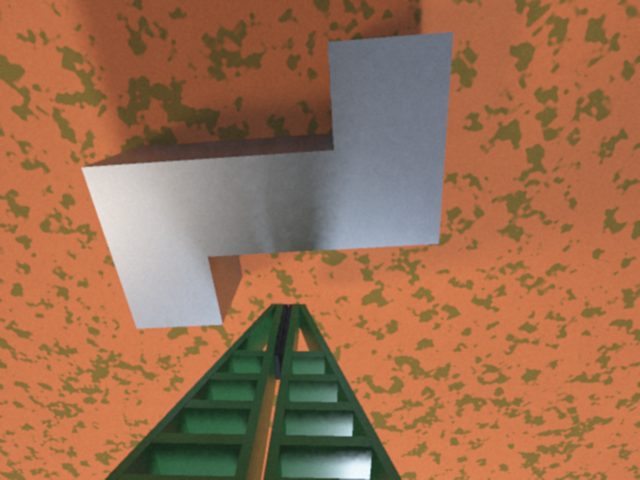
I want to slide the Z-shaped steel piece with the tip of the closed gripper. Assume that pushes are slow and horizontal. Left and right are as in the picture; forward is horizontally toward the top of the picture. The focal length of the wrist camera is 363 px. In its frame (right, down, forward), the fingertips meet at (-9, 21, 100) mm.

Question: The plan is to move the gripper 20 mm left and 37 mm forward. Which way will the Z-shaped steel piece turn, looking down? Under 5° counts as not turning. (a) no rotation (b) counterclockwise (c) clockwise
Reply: c

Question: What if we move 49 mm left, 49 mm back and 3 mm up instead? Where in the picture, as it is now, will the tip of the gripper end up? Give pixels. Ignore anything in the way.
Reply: (143, 443)
